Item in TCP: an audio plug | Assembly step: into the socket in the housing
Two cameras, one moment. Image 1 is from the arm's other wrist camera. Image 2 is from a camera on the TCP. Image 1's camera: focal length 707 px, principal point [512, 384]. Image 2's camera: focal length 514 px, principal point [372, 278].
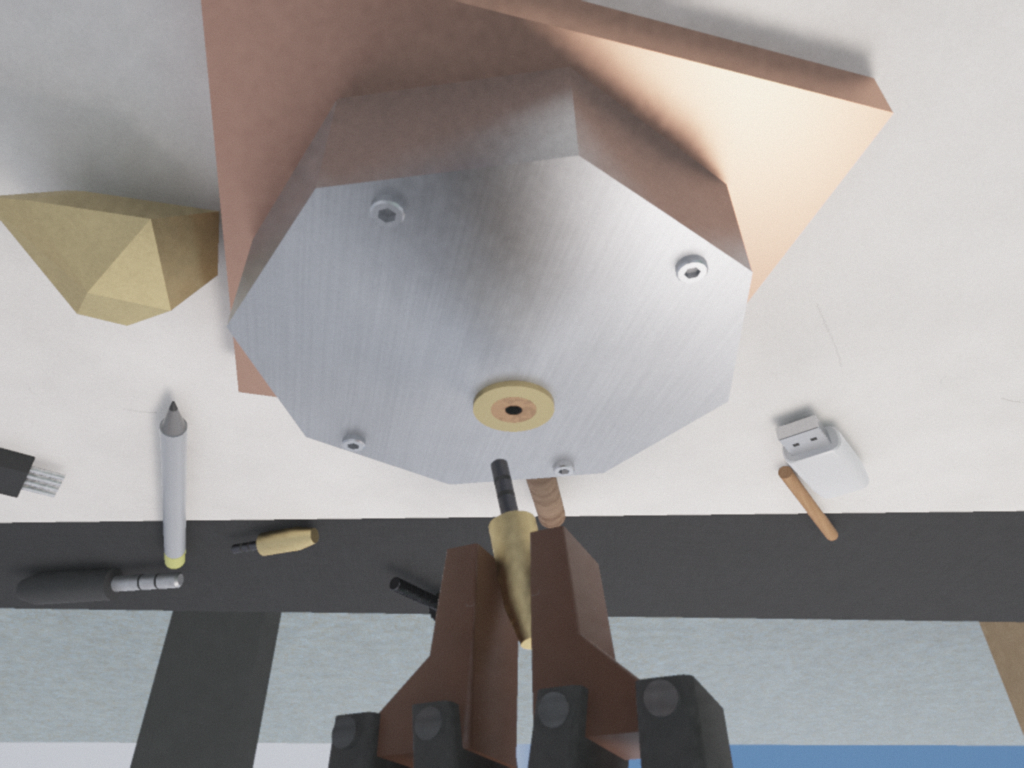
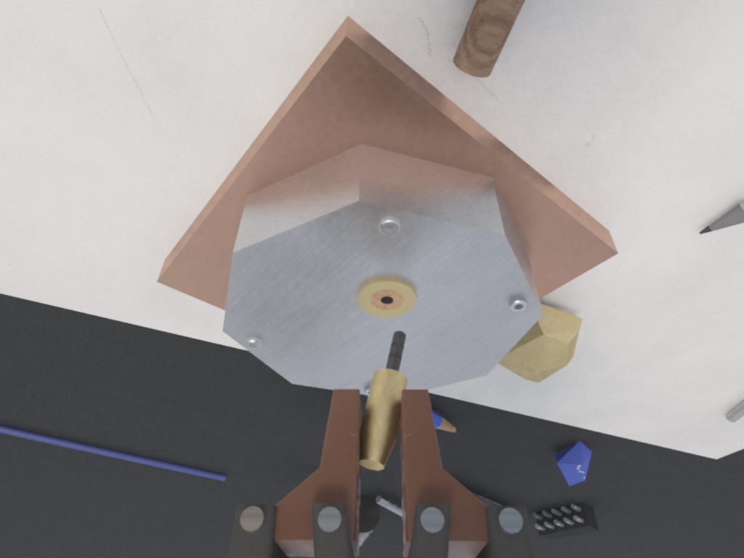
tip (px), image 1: [498, 462]
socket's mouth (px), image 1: [513, 410]
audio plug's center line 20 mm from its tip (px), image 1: [518, 552]
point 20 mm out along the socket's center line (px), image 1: [514, 497]
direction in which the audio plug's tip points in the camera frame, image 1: [-0.19, -0.74, 0.64]
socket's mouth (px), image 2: [387, 300]
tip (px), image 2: [400, 333]
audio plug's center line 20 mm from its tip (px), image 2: [385, 399]
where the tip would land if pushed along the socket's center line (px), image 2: [399, 300]
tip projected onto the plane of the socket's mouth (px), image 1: [498, 414]
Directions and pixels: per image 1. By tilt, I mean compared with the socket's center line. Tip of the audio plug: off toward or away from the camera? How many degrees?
Away, 5°
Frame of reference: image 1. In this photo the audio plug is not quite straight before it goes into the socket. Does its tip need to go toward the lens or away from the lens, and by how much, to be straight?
Toward the lens, 5°
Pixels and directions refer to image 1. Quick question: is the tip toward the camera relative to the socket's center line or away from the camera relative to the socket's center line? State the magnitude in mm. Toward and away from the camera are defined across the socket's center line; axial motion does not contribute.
1.5 mm away
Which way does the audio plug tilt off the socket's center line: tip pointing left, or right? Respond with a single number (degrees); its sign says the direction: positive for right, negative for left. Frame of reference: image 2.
12
